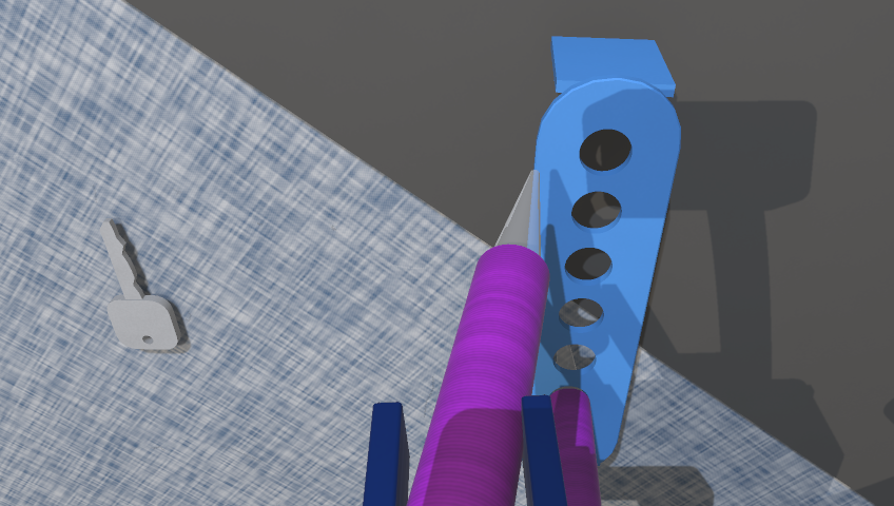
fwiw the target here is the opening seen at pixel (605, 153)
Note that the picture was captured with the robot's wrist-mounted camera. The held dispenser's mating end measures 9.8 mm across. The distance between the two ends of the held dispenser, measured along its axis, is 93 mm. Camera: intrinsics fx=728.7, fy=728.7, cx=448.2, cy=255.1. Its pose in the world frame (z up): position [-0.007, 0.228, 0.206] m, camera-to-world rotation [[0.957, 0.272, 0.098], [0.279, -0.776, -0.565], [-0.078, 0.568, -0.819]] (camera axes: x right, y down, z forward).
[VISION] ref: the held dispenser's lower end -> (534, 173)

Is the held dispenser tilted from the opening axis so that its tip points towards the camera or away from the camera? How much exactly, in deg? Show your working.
Tip at (534, 173)
50 mm back along its center line: (500, 330)
If it were straight, that would be at (541, 325)
The difference has a component of 2.4 px away from the camera
At about 4.9 px/mm, that's 2.4 / 4.9 = 0.5 mm
Its tail end leans asin(0.5 / 50) = 1° that way, so its tip points towards the camera
Final answer: 1° towards

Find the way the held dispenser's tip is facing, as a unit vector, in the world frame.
[0.11, 0.07, -0.99]

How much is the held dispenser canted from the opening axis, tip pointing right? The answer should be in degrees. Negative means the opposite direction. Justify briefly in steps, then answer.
Tip at (534, 173)
50 mm back along its center line: (500, 330)
If it were straight, that would be at (541, 325)
The difference has a component of 41.8 px left
At about 6.32 px/mm, that's 41.8 / 6.32 = 6.6 mm
Its tail end leans asin(6.6 / 50) = 8° that way, so its tip points right
Final answer: 8

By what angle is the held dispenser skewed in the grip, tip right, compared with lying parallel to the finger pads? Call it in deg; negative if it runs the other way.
12

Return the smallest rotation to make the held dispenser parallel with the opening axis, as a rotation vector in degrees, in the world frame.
[-4, 6, 0]

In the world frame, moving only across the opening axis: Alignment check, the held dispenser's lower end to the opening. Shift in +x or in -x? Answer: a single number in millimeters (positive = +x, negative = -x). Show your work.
Move right ≈ 16.2 mm, along [0.88, 0.48, 0.00]
Move away from the camera ≈ 9.4 mm, along [0.48, -0.88, 0.00]
x: 16.2 × 0.88 + 9.4 × 0.48 = 18.8 mm
Final answer: 18.8

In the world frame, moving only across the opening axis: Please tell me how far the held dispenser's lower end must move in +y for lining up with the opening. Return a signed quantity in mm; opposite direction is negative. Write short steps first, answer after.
Move right ≈ 16.2 mm, along [0.88, 0.48, 0.00]
Move away from the camera ≈ 9.4 mm, along [0.48, -0.88, 0.00]
y: 16.2 × 0.48 + 9.4 × -0.88 = -0.5 mm
Final answer: -0.5

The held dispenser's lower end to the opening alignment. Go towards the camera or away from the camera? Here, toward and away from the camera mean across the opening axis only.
away

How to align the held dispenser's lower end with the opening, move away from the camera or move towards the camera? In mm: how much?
9.4 mm away

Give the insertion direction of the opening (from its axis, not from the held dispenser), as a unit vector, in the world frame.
[0.00, 0.00, -1.00]
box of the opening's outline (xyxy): [579, 129, 632, 176]
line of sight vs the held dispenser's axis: 31°
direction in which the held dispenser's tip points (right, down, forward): [0.20, -0.59, 0.78]
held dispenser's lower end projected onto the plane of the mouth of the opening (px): (533, 128)
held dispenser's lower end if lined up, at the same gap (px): (615, 200)
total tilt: 8°
